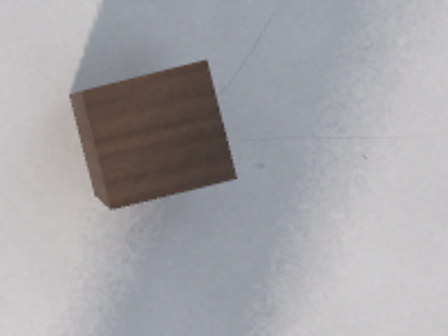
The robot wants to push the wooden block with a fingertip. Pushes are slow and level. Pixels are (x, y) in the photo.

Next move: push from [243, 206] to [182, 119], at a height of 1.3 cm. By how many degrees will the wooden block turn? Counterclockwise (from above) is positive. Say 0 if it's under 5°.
32
